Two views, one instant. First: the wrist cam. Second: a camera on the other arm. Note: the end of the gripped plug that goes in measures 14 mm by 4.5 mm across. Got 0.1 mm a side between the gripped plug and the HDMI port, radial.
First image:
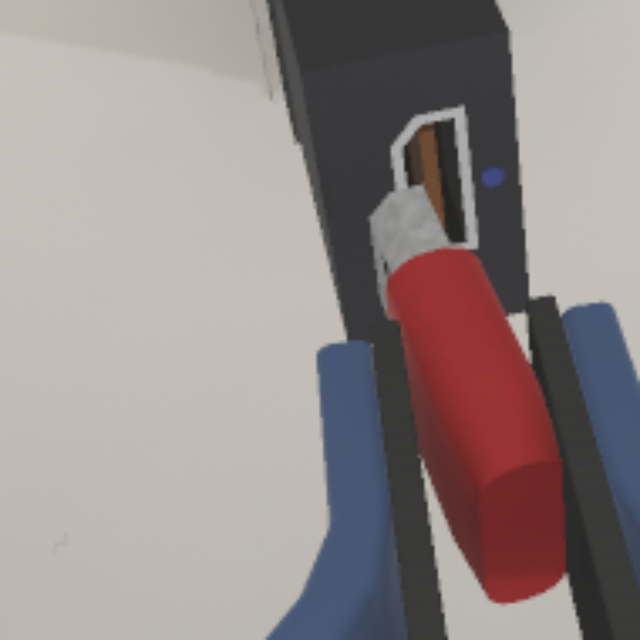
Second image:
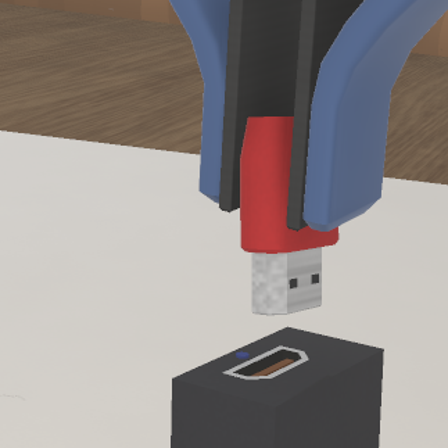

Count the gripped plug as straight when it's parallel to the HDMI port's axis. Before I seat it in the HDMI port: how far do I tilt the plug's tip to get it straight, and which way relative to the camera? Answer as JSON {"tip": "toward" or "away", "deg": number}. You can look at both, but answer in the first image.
{"tip": "away", "deg": 7}

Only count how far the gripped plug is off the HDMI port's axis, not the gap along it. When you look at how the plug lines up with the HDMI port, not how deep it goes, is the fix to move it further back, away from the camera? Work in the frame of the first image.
Yes

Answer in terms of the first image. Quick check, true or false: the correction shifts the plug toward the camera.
False

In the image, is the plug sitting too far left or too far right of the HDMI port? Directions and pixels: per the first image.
Left

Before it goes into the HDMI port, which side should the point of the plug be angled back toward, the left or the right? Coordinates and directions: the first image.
It should be angled back toward the right.

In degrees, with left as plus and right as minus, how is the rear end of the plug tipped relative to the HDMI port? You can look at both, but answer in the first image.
-5°
